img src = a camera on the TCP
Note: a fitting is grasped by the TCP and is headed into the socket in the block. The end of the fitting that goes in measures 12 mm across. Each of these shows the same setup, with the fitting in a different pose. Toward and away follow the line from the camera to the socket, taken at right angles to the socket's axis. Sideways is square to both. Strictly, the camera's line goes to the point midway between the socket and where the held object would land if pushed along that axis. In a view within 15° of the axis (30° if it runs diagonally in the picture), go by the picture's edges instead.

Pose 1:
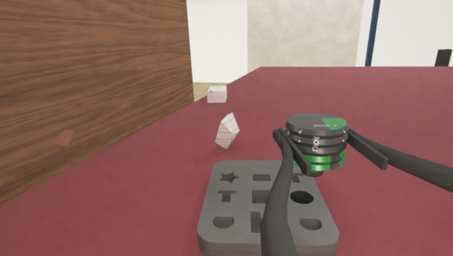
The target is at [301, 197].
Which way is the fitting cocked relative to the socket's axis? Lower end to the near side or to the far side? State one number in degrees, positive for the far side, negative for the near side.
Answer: 0
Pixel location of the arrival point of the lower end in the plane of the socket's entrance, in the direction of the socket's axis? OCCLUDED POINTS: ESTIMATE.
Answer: [308, 208]
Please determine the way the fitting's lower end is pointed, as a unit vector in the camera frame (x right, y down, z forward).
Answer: [0.04, 0.94, 0.33]
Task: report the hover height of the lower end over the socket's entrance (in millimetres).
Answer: 24 mm

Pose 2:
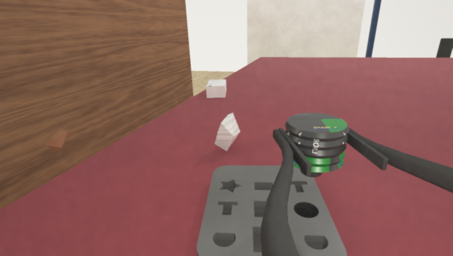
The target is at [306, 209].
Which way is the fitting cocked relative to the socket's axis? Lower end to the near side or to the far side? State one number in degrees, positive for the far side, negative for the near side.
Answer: 0
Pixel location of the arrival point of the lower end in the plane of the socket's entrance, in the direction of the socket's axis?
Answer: [307, 209]
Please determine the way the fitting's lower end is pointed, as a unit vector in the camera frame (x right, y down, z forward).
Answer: [0.03, 0.93, 0.38]
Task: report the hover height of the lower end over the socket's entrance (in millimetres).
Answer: 26 mm

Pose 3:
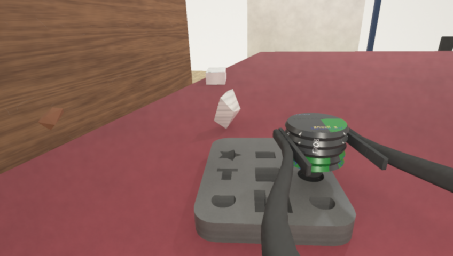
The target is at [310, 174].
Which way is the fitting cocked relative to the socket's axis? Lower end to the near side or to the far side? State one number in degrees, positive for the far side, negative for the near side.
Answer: 0
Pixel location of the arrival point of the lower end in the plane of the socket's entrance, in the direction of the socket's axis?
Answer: [310, 174]
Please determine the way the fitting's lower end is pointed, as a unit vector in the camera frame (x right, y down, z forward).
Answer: [0.04, 0.93, 0.37]
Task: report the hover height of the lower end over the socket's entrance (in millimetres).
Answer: 2 mm

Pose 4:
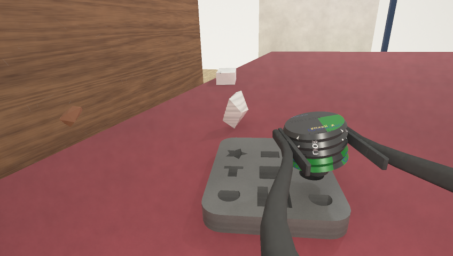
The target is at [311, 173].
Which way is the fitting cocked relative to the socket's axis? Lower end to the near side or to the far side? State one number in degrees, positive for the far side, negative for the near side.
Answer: +4
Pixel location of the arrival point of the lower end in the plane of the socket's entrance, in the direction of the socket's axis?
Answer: [316, 181]
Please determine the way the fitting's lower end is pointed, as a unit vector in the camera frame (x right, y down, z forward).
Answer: [0.21, 0.91, 0.37]
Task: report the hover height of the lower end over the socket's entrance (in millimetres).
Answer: 7 mm

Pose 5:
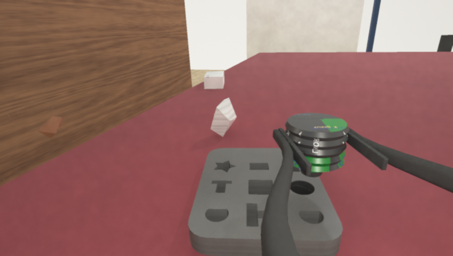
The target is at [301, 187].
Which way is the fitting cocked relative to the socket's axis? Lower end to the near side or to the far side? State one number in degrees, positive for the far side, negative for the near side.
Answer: 0
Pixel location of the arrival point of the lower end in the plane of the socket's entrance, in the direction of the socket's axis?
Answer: [309, 189]
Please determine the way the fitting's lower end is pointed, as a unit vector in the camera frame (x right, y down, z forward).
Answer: [0.03, 0.93, 0.37]
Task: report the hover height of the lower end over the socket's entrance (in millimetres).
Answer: 12 mm
